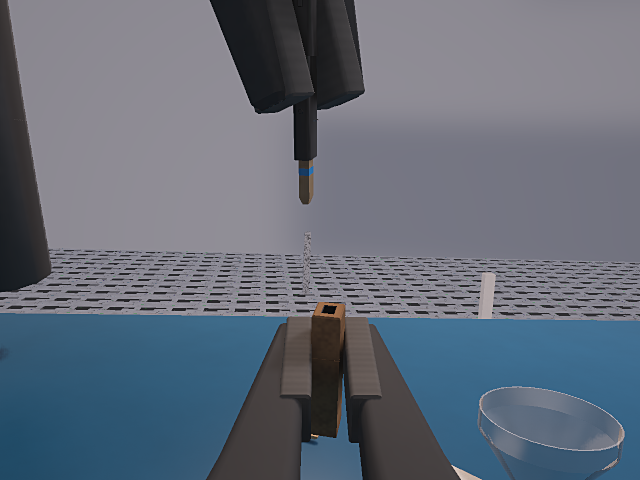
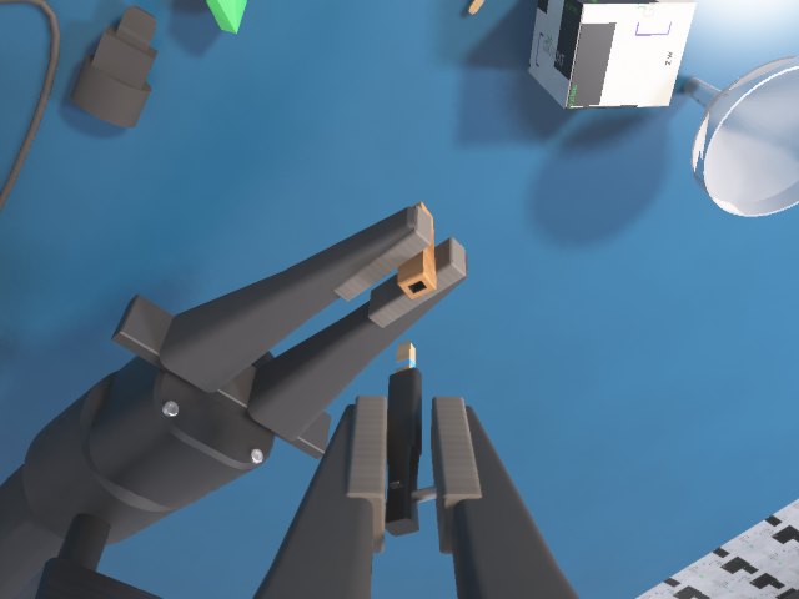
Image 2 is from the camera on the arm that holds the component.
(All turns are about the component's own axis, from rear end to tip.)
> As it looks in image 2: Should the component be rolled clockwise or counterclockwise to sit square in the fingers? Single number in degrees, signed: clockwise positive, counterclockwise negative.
29
